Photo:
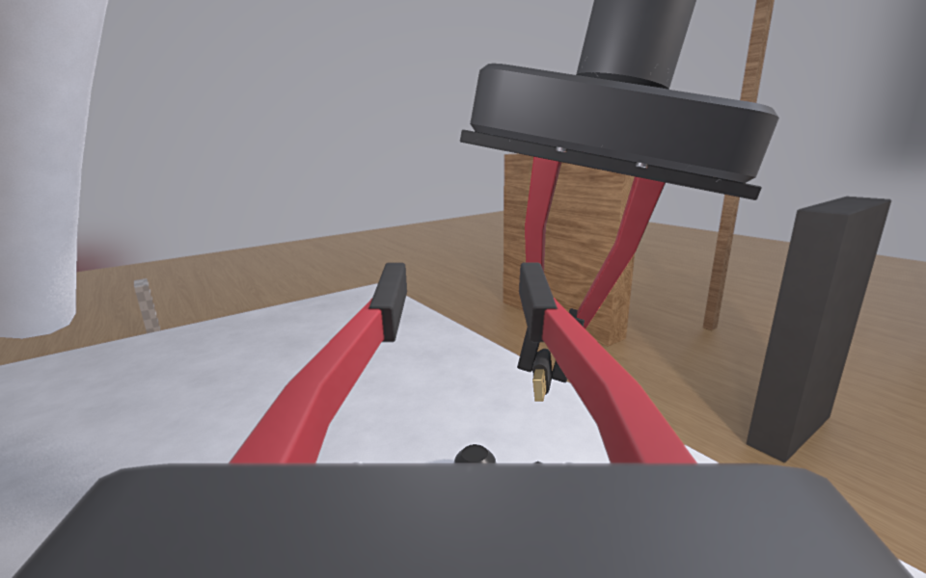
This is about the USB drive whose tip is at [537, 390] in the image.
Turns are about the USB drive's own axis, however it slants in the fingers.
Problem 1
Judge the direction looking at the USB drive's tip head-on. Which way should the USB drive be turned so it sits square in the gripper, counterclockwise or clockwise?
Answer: Clockwise
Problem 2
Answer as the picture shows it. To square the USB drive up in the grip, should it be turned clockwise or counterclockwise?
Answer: Clockwise
